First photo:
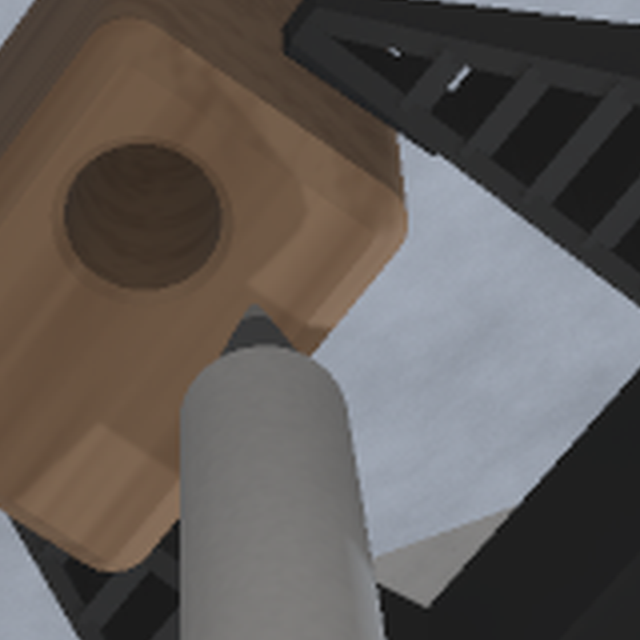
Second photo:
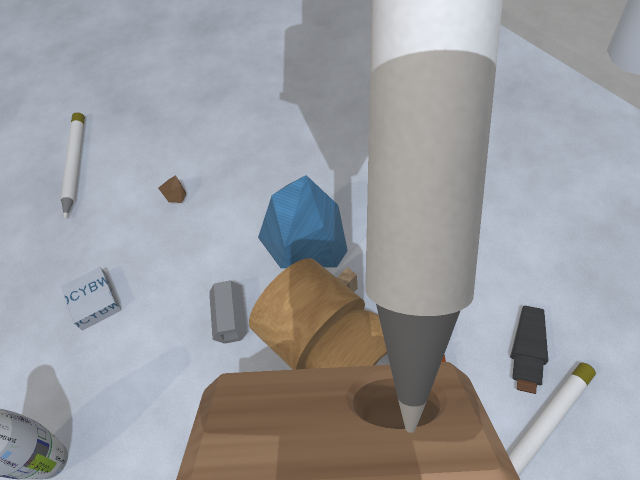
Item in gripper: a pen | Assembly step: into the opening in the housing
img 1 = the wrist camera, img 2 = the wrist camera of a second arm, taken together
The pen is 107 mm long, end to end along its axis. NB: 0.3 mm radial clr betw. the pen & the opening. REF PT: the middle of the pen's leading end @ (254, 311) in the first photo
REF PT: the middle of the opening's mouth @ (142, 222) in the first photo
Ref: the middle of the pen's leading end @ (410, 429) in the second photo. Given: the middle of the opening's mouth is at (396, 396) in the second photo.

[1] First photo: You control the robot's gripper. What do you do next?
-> Swing the pen's back end 3° to the left, pivoting on its leading end. Shift the pen 8 mm to the left and 5 mm nearer to the camera. Then slide it straight in.
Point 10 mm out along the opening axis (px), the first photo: (131, 282)
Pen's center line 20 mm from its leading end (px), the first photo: (266, 451)
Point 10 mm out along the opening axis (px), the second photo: (395, 324)
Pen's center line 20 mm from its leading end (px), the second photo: (420, 255)
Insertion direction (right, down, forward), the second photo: [0.05, 0.95, 0.32]
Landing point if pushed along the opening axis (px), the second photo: (410, 447)
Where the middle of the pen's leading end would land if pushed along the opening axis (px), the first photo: (255, 297)
